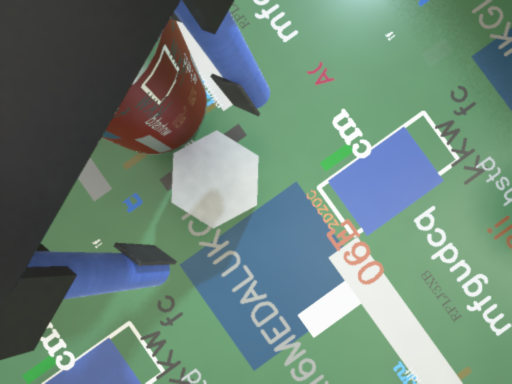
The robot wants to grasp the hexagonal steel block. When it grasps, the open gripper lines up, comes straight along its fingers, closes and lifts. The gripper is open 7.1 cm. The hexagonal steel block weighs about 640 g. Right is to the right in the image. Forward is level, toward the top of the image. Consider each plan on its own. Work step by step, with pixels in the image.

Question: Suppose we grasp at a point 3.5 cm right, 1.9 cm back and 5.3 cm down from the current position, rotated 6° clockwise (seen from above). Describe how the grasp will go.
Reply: Open fingertips: [243, 266] and [311, 170]
Their height above the table: 3.0 cm
Way in: clear.
Between the pads: nothing. They close 0.4 cm to the side of it.
Answer: The fingers miss it, and close on air.

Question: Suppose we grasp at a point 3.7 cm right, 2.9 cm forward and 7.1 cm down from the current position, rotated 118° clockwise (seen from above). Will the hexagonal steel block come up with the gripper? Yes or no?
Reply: Open fingertips: [249, 99] and [307, 188]
Their height above the table: 1.2 cm
Way in: clear.
Between the pads: nothing. They close 1.2 cm to the side of it.
Answer: No
